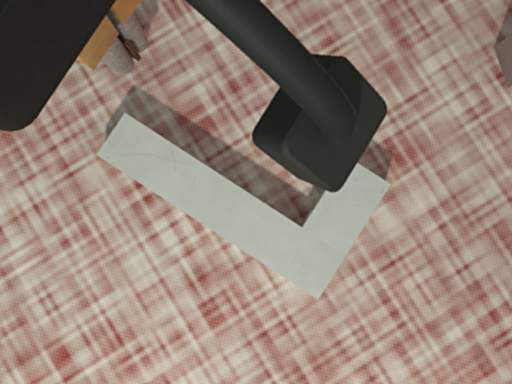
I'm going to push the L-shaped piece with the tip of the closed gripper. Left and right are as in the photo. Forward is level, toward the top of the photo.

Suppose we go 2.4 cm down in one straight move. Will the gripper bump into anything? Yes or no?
Yes
